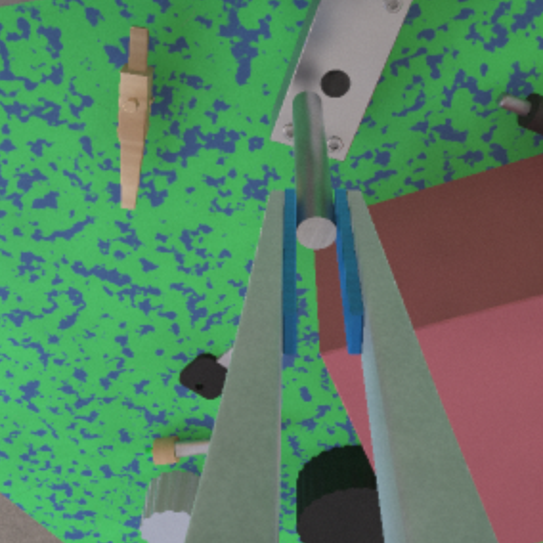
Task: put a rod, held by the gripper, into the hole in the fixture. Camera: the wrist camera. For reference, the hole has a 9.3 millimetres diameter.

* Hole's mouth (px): (335, 83)
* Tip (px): (307, 104)
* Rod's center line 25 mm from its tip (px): (310, 149)
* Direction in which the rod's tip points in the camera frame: [-0.01, -0.51, 0.86]
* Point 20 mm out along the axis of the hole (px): (340, 111)
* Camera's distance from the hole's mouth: 19.6 cm
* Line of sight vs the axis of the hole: 23°
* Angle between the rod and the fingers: 6°
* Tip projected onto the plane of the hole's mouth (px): (306, 88)

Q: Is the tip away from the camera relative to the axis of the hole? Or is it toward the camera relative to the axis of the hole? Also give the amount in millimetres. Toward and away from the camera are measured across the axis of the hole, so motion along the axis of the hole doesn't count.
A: 0.5 mm away

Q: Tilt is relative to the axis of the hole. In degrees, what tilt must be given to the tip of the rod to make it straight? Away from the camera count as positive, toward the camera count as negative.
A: +4°

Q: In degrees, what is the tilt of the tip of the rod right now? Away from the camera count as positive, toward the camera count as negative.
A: -4°

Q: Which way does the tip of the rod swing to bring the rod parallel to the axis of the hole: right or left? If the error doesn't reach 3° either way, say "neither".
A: neither
